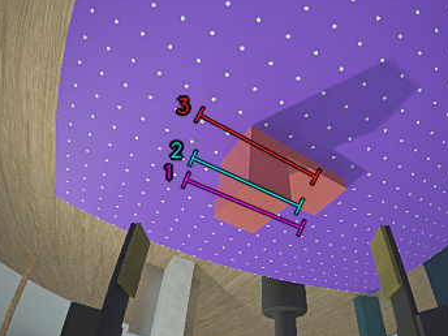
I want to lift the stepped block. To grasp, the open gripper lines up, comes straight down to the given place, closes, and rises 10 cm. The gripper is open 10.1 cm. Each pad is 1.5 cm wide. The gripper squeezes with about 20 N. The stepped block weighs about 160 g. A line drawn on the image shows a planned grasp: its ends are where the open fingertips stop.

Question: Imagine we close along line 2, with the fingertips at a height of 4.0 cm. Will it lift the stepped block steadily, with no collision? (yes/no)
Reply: yes
